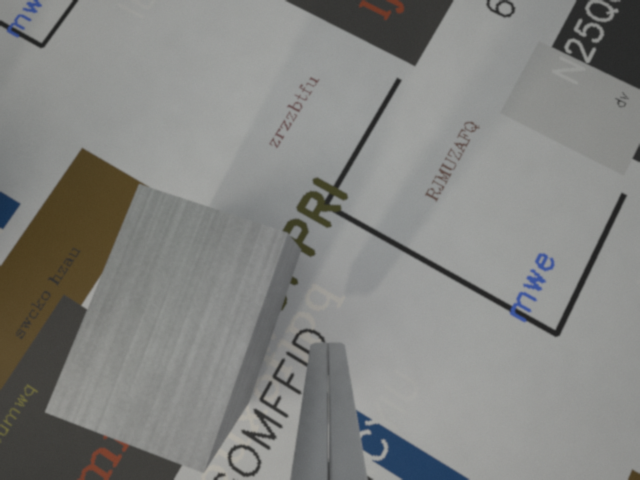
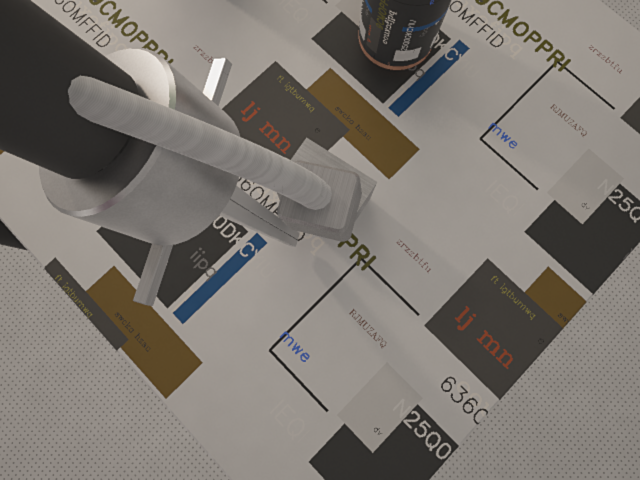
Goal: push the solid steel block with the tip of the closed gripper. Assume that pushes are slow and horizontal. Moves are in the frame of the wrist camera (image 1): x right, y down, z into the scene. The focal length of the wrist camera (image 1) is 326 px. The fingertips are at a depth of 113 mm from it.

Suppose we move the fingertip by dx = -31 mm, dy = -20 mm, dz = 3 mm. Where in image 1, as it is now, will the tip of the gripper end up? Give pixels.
[240, 289]

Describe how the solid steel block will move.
It slides, and turns counterclockwise by about 15° (seen from above).
